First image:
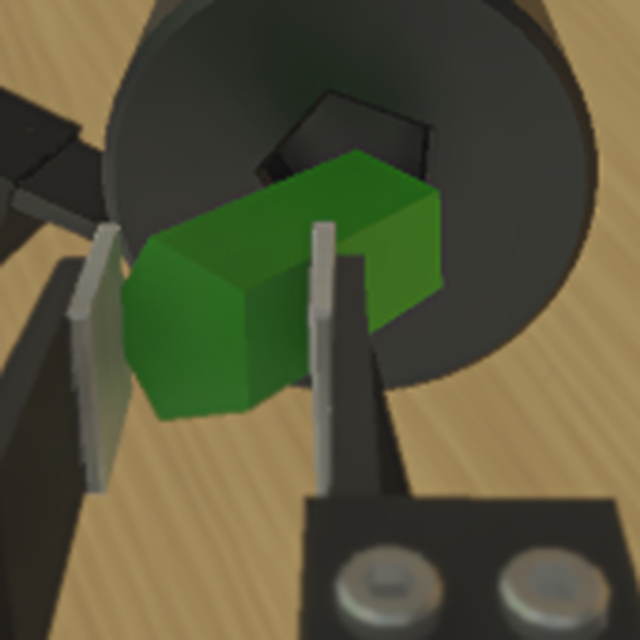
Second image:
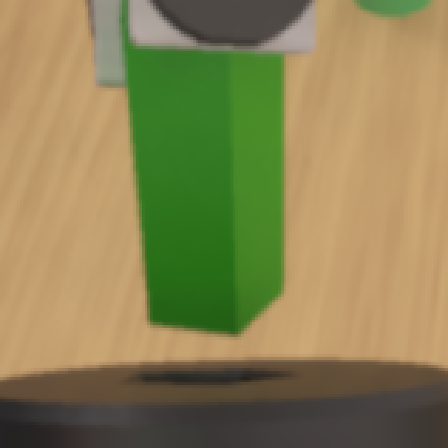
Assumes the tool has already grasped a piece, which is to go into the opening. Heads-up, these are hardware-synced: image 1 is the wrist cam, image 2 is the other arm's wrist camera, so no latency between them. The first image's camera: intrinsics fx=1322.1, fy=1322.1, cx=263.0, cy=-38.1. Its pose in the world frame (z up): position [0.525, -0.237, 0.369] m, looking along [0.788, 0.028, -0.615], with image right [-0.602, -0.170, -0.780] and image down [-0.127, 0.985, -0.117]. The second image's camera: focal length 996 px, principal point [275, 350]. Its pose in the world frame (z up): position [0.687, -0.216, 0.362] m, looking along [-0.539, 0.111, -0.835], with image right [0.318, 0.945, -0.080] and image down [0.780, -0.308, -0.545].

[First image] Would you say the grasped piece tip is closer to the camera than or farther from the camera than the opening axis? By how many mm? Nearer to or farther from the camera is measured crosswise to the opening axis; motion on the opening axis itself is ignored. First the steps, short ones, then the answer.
The first image: tip at [380, 229], opening at [353, 177]
The second image: tip at [209, 296], opening at [205, 376]
Let g be the gap along the axis, d the offset away from the first image's camera, and s the offset to the right in the first image
s ≈ 2.7 mm
In the first image it looks 5.1 mm out along the axis: 0.45 g + 0.89 d - 0.02 s = 5.1
In the second image it looks 8.8 mm out along the axis: 1.0 g + 0.02 d + 0.08 s = 8.8
Solving: g = 8.6 mm, d = 1.5 mm
=> Farther, 1.5 mm
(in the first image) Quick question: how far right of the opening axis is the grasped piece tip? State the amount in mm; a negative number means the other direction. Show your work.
Tip at [380, 229], opening at [353, 177]
Gap along the axis ≈ 8.6 mm
Pushed straight in, it lands at [379, 190]
Its miss has a component of 25.6 px right
Scale that way ≈ 9.34 px/mm
Offset = 25.6 / 9.34 = 2.7 mm
=> 2.7
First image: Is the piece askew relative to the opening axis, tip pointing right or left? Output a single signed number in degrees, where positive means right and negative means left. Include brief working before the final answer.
Tip at [380, 229]
30 mm back along its center line: [198, 326]
If it were straight, that would be at [389, 413]
The difference has a component of 191.6 px left
At about 12.29 px/mm, that's 191.6 / 12.29 = 15.6 mm
Its back end leans asin(15.6 / 30) = 31° that way, so its tip points right
=> 31
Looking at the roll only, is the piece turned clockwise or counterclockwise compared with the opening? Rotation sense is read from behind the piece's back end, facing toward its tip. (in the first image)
Counterclockwise
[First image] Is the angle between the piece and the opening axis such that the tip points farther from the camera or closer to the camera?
Farther
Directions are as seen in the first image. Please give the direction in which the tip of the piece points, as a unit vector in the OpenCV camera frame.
[0.58, -0.10, 0.81]
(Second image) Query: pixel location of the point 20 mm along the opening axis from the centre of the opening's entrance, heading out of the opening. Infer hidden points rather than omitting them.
[199, 189]
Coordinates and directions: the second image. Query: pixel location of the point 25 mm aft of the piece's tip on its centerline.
[198, 78]
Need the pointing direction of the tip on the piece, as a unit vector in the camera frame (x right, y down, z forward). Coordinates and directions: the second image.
[0.00, 0.80, 0.60]
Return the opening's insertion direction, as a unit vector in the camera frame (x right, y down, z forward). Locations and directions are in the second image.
[0.03, 1.00, 0.06]
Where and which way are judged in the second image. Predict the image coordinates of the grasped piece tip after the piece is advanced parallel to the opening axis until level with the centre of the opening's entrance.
[212, 373]
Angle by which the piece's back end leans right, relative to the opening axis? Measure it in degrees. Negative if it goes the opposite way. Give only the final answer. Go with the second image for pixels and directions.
-1
